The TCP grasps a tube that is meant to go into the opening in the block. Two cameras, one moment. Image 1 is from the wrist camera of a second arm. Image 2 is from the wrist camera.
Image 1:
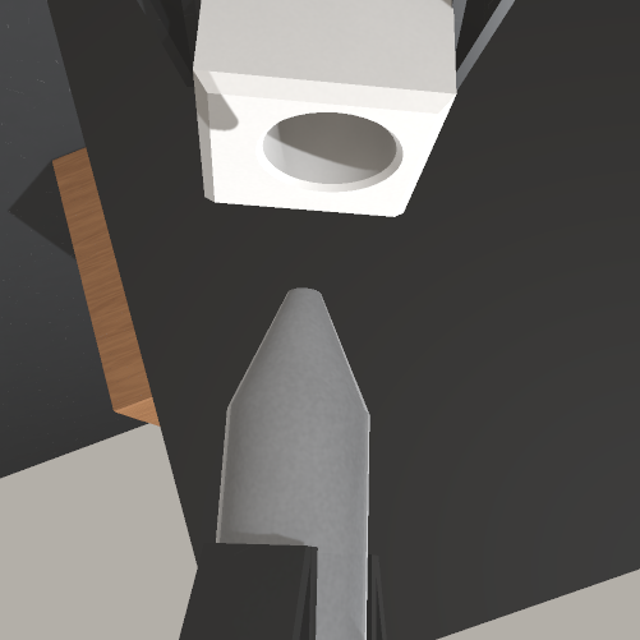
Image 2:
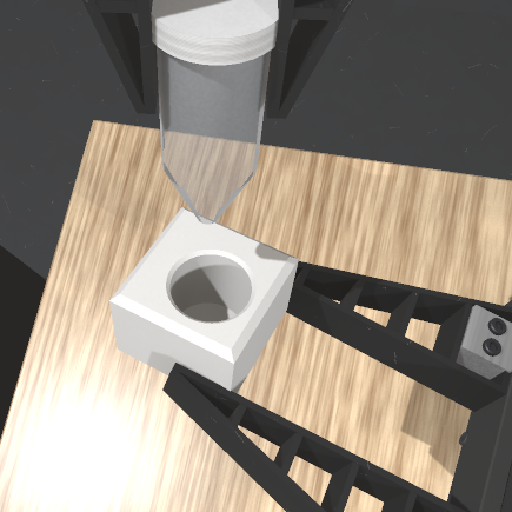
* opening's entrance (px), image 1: [329, 155]
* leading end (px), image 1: [304, 294]
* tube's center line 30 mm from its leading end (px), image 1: [294, 490]
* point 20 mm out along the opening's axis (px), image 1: [324, 267]
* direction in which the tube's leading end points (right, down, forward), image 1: [0.04, -0.93, 0.36]
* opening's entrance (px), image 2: [211, 285]
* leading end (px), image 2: [207, 216]
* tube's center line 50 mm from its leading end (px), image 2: [214, 32]
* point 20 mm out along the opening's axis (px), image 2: [213, 238]
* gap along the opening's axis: 0.0234 m
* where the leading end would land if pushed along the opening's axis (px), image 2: [205, 272]
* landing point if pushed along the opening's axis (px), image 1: [310, 165]

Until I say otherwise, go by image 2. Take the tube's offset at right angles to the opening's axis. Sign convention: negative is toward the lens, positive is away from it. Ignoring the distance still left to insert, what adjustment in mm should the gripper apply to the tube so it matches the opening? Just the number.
-4.0

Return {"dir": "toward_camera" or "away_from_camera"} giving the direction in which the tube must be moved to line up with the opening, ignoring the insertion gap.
{"dir": "toward_camera"}

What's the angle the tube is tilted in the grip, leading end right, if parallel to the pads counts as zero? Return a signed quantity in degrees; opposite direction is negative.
0

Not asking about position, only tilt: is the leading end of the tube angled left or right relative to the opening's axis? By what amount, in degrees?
0°

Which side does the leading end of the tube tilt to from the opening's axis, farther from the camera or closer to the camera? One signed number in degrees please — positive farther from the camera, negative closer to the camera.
0

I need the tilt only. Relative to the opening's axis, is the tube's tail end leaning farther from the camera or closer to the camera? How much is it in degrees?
0°
